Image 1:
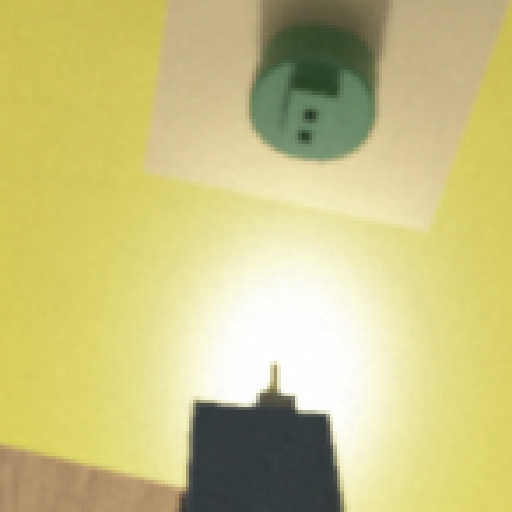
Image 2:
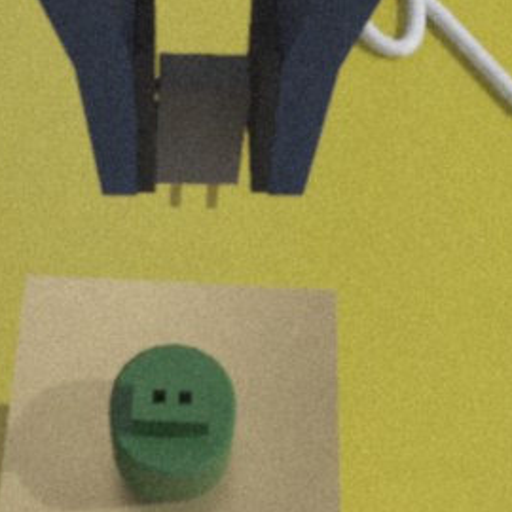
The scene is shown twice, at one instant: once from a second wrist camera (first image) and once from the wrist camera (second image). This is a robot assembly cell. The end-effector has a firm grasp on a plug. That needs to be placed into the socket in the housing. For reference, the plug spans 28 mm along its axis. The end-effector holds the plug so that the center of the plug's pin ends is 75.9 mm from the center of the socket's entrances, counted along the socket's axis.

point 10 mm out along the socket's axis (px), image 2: (171, 377)
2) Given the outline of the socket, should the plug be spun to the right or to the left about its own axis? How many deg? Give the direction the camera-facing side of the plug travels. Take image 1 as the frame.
right, 3°
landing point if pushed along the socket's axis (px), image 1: (303, 138)
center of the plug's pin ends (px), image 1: (271, 375)
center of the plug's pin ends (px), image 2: (192, 203)
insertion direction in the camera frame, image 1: [0.14, -0.58, 0.80]
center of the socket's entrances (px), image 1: (307, 126)
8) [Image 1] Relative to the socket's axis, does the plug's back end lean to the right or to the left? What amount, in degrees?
right, 5°
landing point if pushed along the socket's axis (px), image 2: (186, 398)
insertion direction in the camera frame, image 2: [0.00, 0.51, 0.86]
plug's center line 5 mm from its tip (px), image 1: (271, 399)
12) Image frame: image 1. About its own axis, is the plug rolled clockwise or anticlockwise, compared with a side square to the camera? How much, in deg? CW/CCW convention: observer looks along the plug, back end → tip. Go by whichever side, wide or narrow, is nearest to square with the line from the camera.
Unclear from this view: somewhere between 26° clockwise and 4° anticlockwise. I'd look again from closer, or from another side.
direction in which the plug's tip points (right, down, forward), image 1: [0.05, -0.62, 0.78]
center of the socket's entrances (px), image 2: (171, 396)
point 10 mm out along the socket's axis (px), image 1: (304, 149)
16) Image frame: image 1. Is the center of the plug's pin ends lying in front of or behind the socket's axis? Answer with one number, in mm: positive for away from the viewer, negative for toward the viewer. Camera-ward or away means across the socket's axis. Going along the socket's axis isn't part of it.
3
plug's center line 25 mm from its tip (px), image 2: (203, 87)
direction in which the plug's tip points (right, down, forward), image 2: [-0.04, 0.59, 0.81]
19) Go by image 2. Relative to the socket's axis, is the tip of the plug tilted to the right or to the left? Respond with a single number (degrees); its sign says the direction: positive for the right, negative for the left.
-2
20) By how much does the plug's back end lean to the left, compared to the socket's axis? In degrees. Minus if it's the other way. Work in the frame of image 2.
-2
